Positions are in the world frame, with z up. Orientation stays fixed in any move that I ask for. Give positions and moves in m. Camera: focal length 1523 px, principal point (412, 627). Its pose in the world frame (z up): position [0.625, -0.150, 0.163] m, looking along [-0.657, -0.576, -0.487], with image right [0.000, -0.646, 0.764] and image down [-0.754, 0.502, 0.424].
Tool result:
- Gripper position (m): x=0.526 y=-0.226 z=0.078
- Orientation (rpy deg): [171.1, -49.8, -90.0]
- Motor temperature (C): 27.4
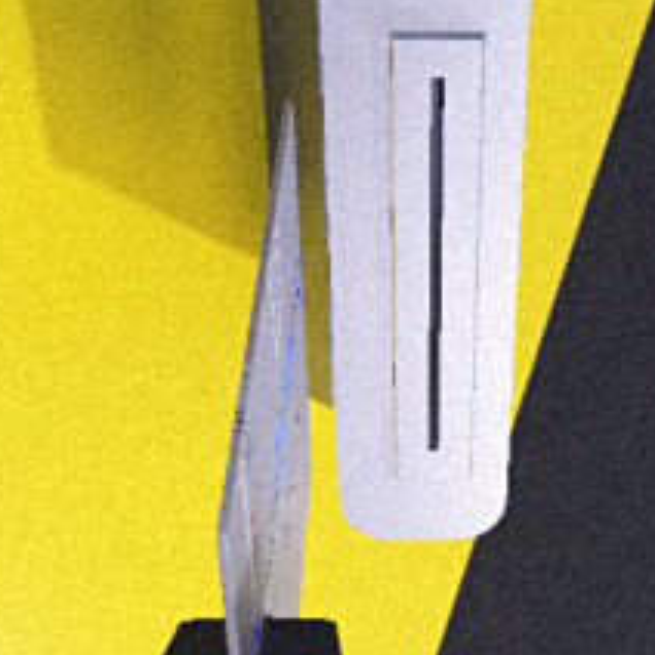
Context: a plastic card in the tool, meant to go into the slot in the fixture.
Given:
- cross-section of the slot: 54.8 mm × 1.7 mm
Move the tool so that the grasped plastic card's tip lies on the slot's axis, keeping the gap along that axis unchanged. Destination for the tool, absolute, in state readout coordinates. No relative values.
x=0.527 y=-0.238 z=0.092
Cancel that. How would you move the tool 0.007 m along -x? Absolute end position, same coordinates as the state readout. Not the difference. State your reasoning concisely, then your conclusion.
Now at x=0.526 y=-0.226 z=0.078
Move by x=-0.007 y=0.000 z=0.000
x: 0.526 - 0.007 = 0.519
y: -0.226 + 0.000 = -0.226
z: 0.078 + 0.000 = 0.078
Answer: x=0.519 y=-0.226 z=0.078
